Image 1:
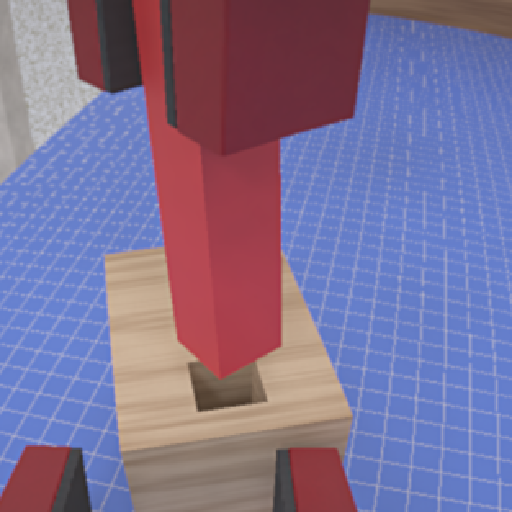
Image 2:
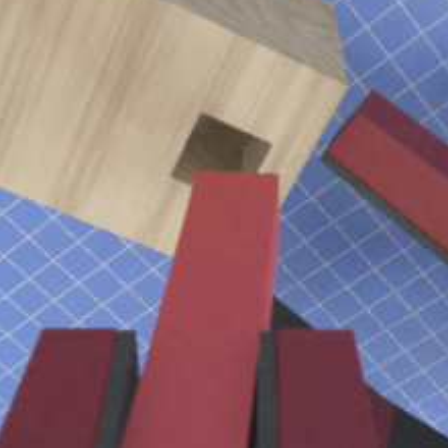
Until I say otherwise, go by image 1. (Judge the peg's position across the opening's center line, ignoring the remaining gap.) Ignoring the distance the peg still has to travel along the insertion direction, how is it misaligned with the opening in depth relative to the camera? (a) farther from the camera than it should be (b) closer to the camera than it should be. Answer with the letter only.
b
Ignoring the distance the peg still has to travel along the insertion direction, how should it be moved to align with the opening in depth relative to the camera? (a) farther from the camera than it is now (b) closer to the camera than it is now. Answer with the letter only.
a
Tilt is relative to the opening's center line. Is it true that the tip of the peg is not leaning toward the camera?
No
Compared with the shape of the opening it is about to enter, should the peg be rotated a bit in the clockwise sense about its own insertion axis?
Yes
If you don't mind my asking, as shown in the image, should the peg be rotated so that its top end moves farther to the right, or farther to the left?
Its top end should move 3° farther to the right.
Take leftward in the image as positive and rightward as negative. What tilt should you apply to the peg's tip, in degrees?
3°
